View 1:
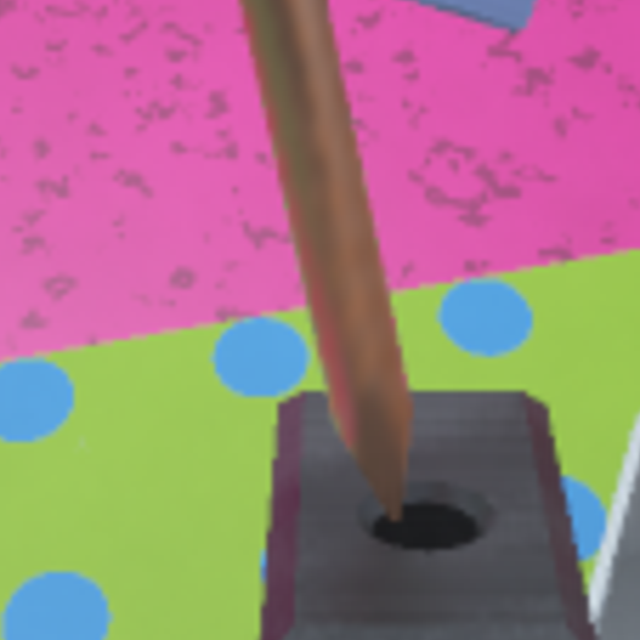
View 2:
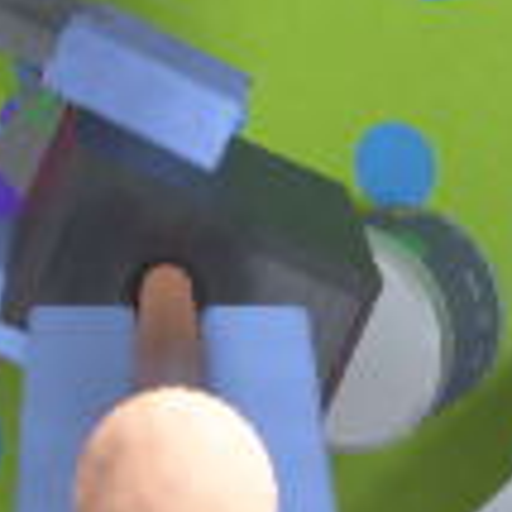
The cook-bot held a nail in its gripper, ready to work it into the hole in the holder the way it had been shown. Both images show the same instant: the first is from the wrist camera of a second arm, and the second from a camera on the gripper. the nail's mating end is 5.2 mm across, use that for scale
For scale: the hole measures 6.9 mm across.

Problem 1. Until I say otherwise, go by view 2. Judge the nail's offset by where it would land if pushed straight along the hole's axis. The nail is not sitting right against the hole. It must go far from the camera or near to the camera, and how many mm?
Far from the camera, by 2.1 mm.
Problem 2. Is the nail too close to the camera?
Yes.
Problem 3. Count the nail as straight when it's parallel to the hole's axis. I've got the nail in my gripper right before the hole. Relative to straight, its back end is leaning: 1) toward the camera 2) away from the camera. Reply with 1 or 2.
1
